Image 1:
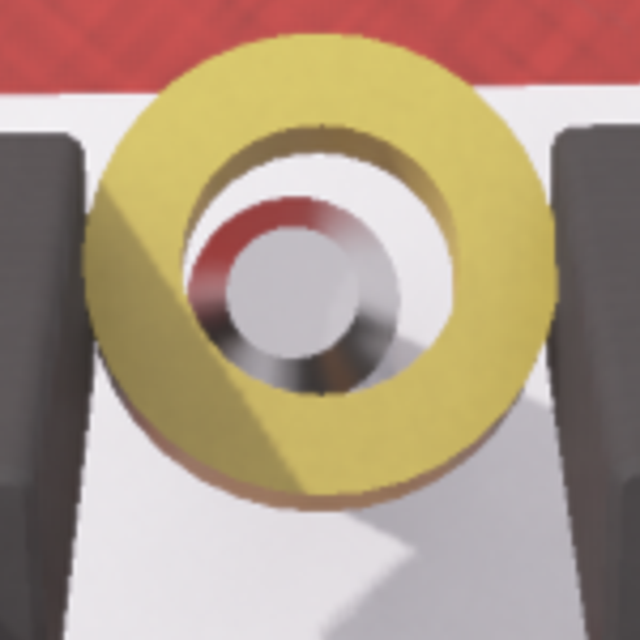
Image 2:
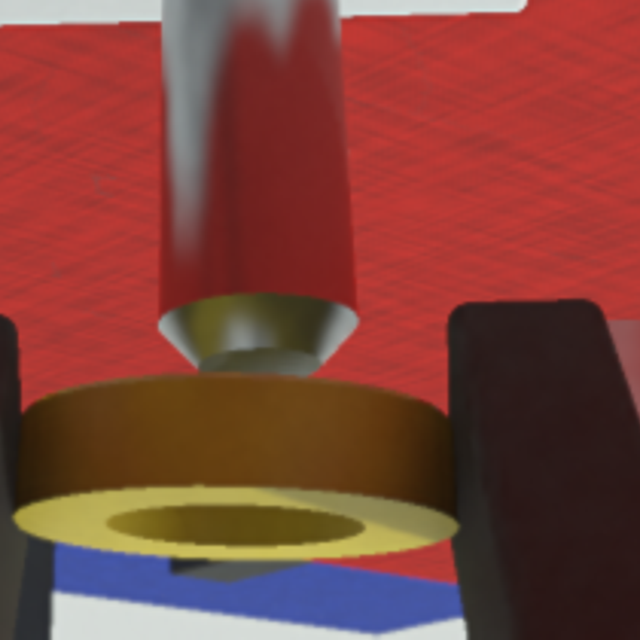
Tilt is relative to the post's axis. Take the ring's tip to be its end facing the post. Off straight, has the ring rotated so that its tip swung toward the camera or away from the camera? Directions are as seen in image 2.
Toward the camera
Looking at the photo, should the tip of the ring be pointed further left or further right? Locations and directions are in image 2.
It should be pointed further left.
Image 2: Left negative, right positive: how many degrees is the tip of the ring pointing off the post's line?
2°
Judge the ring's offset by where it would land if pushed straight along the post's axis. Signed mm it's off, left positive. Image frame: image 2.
1.2 mm
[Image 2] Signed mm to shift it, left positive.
-1.2 mm
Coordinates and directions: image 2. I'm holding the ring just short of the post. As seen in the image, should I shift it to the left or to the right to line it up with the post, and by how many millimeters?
To the right, 1.2 mm
